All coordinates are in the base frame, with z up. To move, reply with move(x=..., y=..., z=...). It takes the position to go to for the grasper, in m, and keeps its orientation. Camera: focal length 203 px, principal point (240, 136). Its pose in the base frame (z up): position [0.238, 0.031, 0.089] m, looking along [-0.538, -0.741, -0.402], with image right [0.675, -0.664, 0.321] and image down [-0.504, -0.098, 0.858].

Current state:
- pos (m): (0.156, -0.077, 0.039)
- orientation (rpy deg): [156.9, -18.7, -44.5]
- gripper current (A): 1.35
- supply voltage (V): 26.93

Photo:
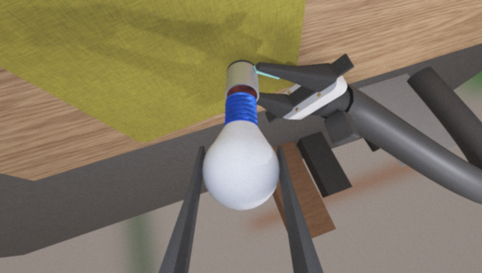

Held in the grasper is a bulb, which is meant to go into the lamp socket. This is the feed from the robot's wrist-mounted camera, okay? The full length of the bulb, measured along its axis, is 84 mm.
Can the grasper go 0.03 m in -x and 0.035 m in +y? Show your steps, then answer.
Now at (0.156, -0.077, 0.039)
Move by (-0.030, 0.035, 0.000)
x: 0.156 - 0.030 = 0.126
y: -0.077 + 0.035 = -0.042
z: 0.039 + 0.000 = 0.039
Answer: move(x=0.126, y=-0.042, z=0.039)
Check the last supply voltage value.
26.93 V
